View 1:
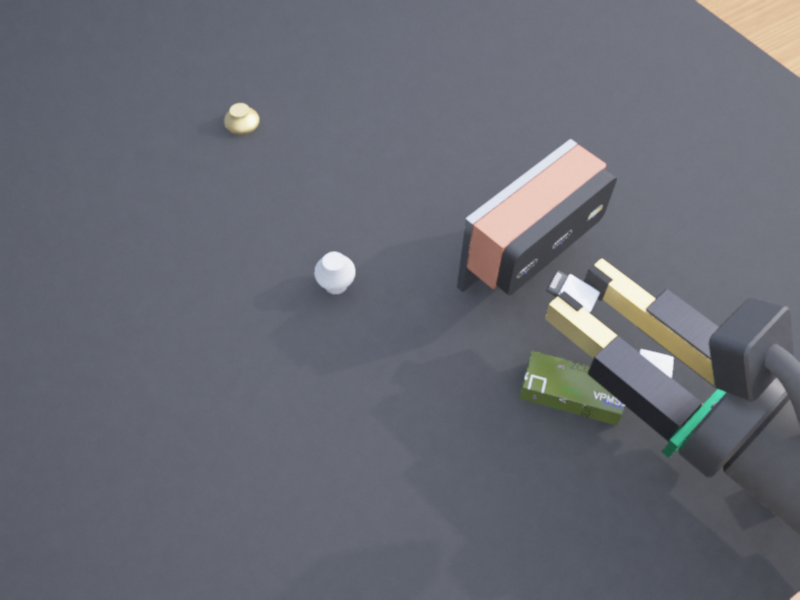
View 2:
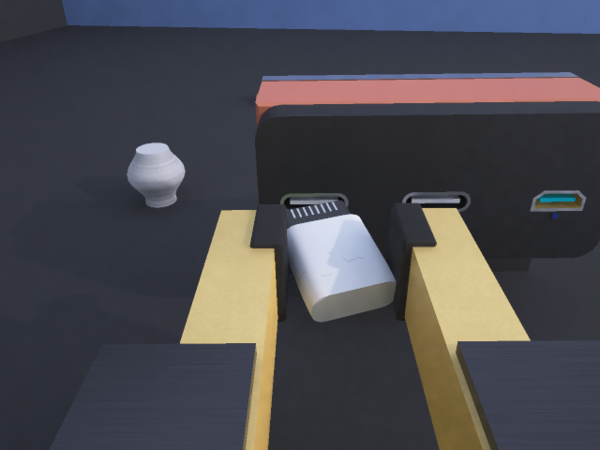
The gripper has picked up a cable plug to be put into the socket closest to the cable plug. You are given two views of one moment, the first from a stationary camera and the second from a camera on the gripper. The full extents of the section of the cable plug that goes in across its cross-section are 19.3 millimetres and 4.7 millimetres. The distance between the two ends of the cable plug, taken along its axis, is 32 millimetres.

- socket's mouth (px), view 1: (527, 268)
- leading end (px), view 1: (551, 280)
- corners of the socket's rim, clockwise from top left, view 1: (518, 273), (536, 259), (535, 263), (517, 277)
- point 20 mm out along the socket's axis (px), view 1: (548, 285)
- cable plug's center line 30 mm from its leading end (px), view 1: (589, 302)
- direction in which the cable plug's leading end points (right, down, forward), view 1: [-0.85, -0.52, 0.07]
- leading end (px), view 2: (311, 211)
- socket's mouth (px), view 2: (314, 203)
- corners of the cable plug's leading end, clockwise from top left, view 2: (277, 211), (344, 198), (343, 211), (277, 224)
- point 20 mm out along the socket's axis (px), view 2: (315, 236)
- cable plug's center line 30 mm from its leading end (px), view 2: (351, 293)
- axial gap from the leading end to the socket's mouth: 22.2 mm
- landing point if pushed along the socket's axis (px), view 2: (310, 177)
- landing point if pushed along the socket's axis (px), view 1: (528, 261)

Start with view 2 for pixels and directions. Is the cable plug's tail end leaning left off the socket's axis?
no

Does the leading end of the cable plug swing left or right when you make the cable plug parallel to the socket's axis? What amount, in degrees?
right, 17°

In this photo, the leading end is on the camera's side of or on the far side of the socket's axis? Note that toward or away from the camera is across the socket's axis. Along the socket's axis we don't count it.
camera's side

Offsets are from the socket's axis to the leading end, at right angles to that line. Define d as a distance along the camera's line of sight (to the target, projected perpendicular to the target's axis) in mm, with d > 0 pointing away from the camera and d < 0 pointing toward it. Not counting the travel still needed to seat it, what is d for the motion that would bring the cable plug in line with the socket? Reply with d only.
9.2

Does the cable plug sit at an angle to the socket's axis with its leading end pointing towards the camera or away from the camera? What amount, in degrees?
towards, 13°

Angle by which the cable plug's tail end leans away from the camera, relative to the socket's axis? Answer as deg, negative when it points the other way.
+13

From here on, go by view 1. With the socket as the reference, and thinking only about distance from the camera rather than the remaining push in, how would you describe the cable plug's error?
Closer to the camera than the target

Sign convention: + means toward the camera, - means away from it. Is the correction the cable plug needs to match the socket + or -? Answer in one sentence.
The correction is -.

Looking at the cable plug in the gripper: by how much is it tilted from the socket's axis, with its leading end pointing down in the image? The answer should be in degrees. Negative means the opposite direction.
+8

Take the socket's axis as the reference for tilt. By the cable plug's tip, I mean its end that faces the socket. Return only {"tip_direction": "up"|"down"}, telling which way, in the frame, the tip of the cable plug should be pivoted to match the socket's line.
{"tip_direction": "up"}

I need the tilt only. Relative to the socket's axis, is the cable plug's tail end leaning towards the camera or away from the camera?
away

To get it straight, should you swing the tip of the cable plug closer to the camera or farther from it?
farther
